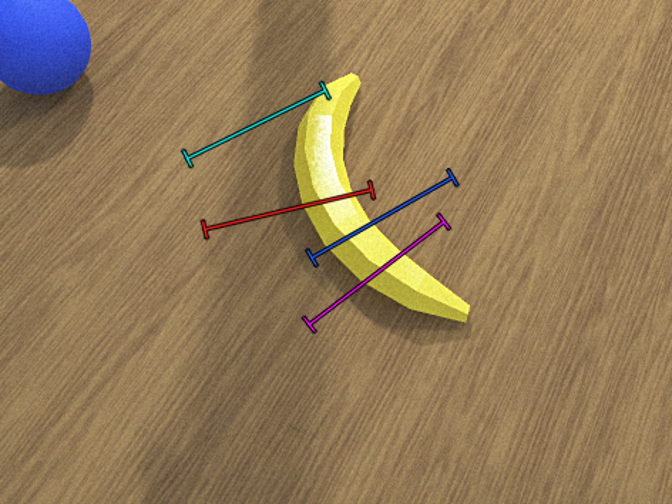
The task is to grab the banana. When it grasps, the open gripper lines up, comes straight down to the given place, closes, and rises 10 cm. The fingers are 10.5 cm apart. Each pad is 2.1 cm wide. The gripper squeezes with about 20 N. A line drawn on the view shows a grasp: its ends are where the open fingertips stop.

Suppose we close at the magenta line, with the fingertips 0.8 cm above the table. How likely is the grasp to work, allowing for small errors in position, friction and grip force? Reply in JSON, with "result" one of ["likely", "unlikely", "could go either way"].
{"result": "likely"}
